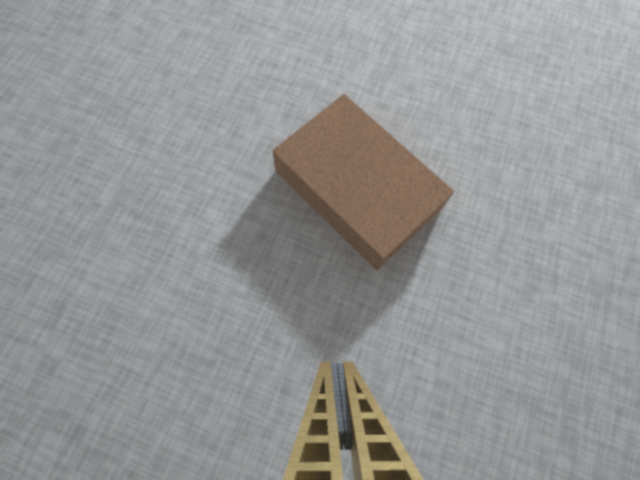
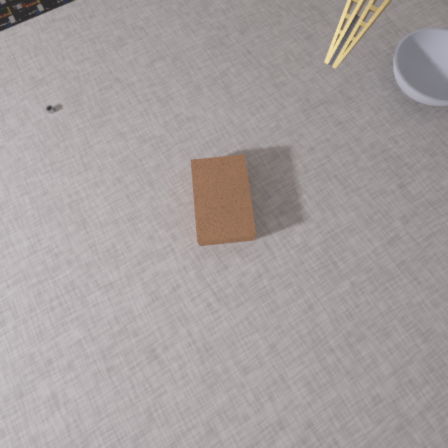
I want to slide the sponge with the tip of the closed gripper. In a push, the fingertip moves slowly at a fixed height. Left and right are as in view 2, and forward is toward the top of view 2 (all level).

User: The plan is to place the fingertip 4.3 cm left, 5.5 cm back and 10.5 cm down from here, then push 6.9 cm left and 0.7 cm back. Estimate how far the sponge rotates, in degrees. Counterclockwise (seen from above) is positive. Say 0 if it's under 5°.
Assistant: 40
